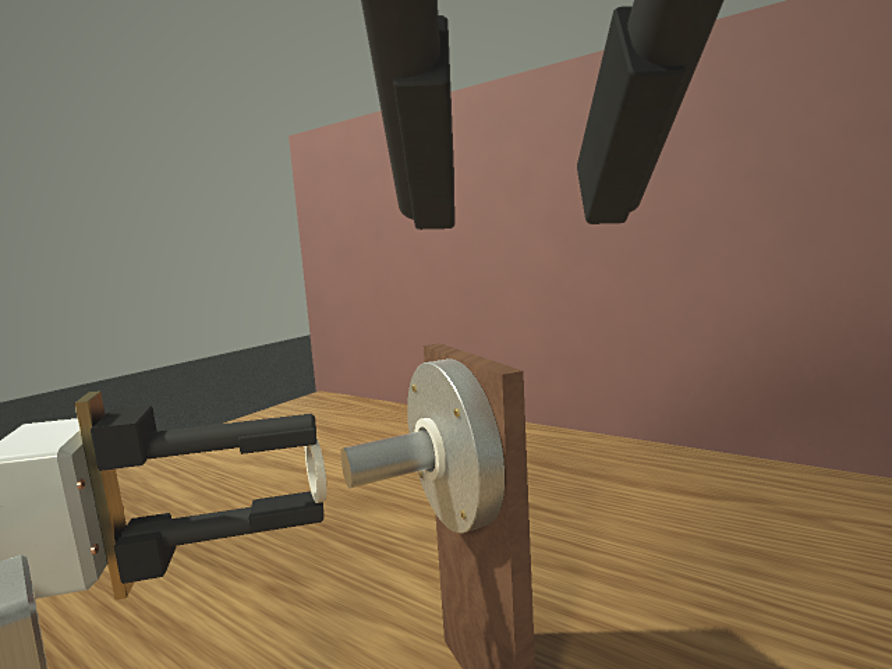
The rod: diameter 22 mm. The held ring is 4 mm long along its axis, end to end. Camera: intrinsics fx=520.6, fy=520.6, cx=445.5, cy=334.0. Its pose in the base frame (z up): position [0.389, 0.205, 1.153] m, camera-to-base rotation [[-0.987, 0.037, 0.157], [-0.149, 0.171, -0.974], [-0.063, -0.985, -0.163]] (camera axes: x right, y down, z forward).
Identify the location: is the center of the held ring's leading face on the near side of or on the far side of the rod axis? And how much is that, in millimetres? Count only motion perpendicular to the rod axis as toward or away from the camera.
Can't tell exactly from this view: somewhere between 4.0 mm to the near side and 12.0 mm to the far side. I'd look again from closer, or from another side.
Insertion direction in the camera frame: [0.90, -0.13, 0.41]
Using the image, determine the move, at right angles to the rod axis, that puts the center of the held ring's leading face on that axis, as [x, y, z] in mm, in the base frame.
[-4.0, 6.0, -0.4]
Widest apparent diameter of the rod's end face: 41 px
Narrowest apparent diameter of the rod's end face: 8 px
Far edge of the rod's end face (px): [342, 469]
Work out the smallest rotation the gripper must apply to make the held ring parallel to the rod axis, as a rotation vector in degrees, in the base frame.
[0, 1, 0]
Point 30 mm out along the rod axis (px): [289, 481]
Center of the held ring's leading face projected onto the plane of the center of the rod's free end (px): [342, 463]
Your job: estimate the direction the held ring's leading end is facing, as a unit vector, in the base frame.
[-0.83, -0.55, -0.01]
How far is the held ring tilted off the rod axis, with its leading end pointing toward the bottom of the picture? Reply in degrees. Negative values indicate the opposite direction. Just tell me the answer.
1
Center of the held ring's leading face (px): [319, 468]
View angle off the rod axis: 79°
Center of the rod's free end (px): [346, 468]
